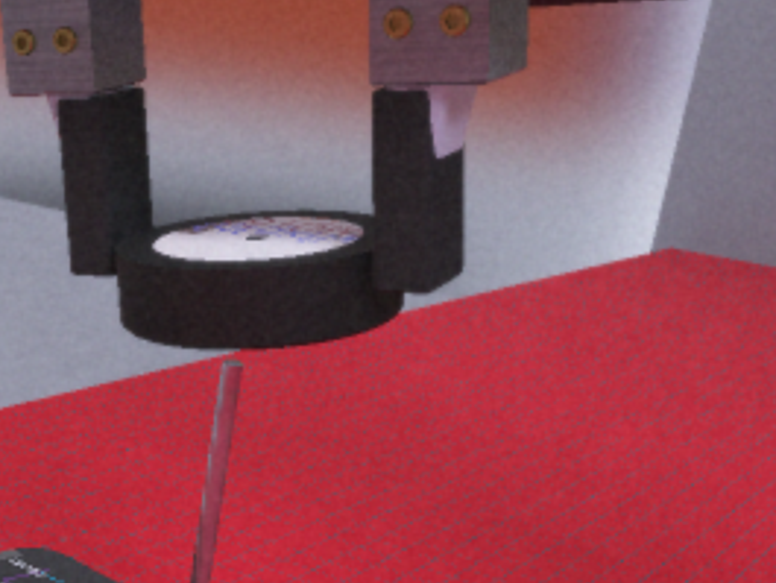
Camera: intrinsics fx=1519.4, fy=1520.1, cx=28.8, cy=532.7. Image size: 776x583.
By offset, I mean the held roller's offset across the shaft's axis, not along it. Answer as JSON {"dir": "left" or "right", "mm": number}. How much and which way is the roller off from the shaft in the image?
{"dir": "right", "mm": 3}
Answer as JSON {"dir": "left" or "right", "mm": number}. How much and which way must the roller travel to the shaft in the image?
{"dir": "left", "mm": 3}
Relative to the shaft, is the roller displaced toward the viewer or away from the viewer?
Away from the viewer
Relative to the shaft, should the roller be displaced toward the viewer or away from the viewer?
Toward the viewer
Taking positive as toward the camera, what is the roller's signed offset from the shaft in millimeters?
-6 mm
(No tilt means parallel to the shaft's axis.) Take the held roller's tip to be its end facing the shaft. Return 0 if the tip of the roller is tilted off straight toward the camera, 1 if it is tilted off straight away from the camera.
1
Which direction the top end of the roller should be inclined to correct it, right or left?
It should be inclined to the right.
